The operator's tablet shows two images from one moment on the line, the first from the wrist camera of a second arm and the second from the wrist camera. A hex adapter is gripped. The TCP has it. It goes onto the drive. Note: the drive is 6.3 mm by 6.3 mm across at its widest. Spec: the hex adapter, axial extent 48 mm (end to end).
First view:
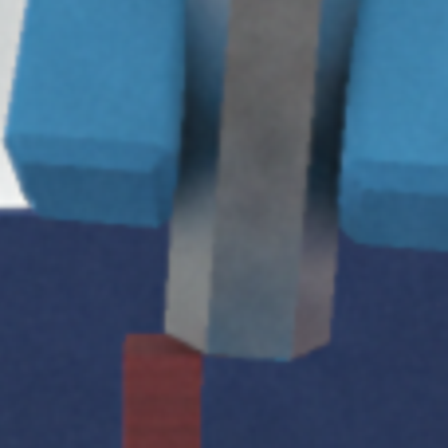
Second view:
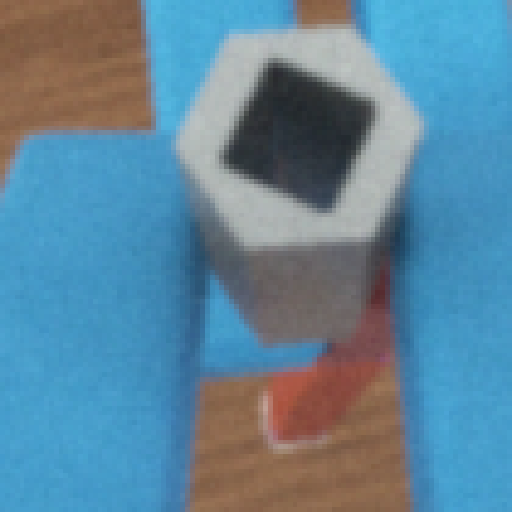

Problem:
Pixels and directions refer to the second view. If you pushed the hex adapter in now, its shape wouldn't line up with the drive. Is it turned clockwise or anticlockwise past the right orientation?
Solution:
It's turned clockwise past it.

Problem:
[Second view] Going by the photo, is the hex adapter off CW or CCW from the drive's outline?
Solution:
It's off 32° CW.

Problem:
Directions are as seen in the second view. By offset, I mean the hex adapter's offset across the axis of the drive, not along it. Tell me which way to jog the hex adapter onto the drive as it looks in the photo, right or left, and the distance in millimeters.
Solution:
Right, 6.9 millimeters

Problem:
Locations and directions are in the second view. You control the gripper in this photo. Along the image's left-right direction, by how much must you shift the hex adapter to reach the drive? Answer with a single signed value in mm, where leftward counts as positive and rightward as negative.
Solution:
-6.9 mm

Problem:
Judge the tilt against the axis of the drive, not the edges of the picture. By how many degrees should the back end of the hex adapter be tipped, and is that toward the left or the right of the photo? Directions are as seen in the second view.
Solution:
3°, toward the right.

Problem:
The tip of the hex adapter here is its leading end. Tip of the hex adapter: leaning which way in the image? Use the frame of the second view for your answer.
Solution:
Right
